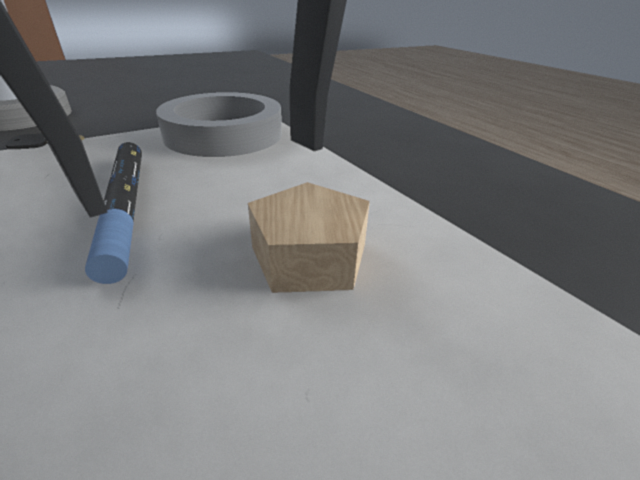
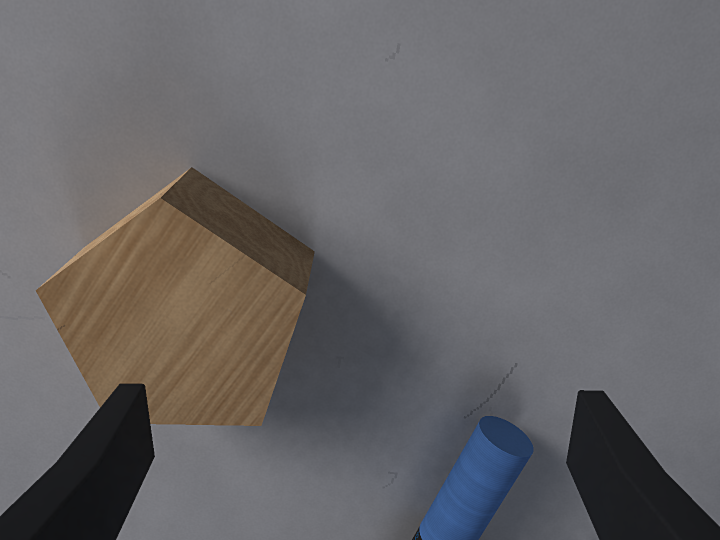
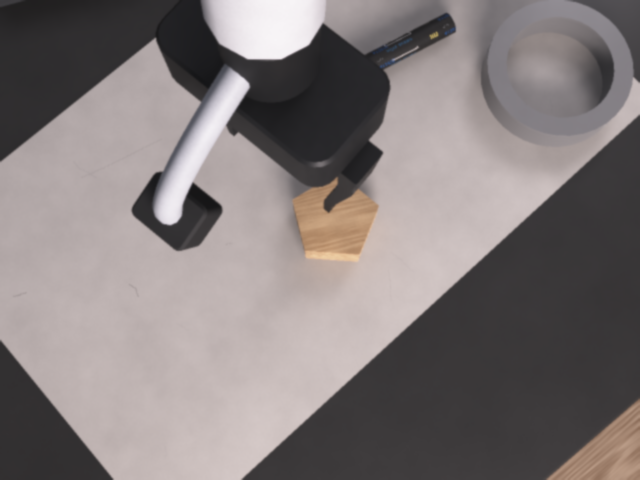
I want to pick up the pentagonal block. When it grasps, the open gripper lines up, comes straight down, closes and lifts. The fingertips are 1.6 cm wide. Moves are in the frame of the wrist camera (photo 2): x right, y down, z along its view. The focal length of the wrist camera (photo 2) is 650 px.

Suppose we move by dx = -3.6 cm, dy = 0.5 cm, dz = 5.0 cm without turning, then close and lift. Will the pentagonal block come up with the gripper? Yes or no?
Yes
